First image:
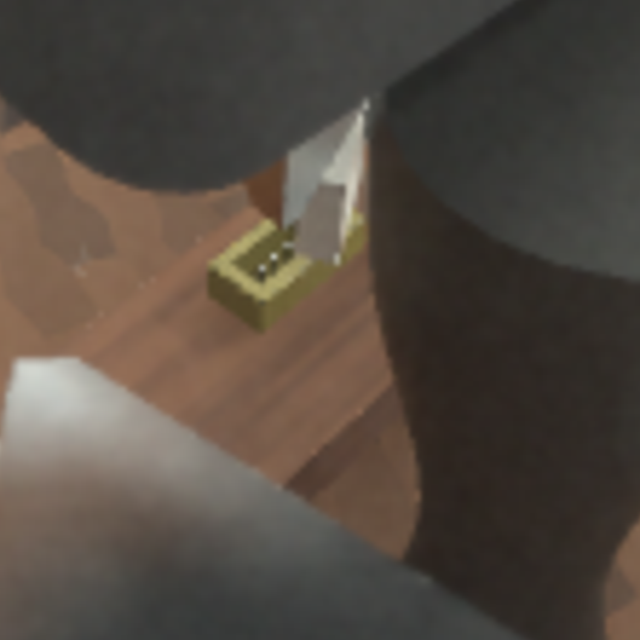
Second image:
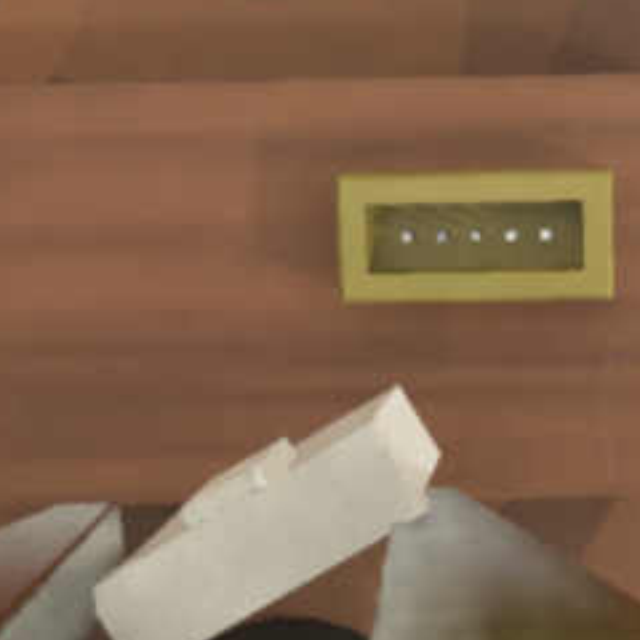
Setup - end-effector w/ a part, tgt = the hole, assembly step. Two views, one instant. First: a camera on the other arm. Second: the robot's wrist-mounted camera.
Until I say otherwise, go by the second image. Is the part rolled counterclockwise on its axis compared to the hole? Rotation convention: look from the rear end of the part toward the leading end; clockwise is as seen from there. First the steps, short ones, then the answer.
Across its leading end, its midline runs from (285, 450) to (328, 518)
Matched to the hole, that would run from (305, 445) to (308, 523)
So it's rolled about 30° counterclockwise
Answer: Yes
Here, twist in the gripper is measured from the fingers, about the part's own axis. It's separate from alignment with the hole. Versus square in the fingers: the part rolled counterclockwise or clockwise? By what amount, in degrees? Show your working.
Across its leading end, its midline runs from (285, 450) to (328, 518)
Square in the fingers, that would run from (305, 445) to (309, 523)
So it's rolled about 29° counterclockwise
Answer: Counterclockwise, 29 degrees
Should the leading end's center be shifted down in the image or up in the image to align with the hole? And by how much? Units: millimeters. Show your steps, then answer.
Leading end at (307, 484), hole at (474, 237)
Gap along the axis ≈ 23.9 mm
Pushed straight in, it lands at (365, 410)
Its miss has a component of 173.4 px down in the image
Scale that way ≈ 11.59 px/mm
Offset = 173.4 / 11.59 = 15.0 mm
Answer: Up, 15.0 mm
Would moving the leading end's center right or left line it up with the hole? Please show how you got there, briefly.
Leading end at (307, 484), hole at (474, 237)
Gap along the axis ≈ 23.9 mm
Pushed straight in, it lands at (365, 410)
Its miss has a component of 111.6 px left
Scale that way ≈ 11.7 px/mm
Offset = 111.6 / 11.7 = 9.5 mm
Answer: Right
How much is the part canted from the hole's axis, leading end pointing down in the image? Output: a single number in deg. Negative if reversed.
0
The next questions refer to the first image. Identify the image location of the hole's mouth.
(288, 239)
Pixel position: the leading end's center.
(329, 210)
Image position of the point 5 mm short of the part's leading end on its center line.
(331, 182)
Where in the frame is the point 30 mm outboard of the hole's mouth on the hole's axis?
(295, 86)
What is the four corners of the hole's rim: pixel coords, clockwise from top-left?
(230, 263), (313, 197), (344, 217), (260, 284)
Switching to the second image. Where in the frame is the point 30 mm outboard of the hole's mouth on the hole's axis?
(434, 276)
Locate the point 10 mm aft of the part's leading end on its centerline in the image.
(272, 528)
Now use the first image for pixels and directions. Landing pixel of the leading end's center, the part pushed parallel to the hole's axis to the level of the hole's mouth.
(321, 330)
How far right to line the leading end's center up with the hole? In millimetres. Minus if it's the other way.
-5.5
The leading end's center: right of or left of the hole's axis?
Right
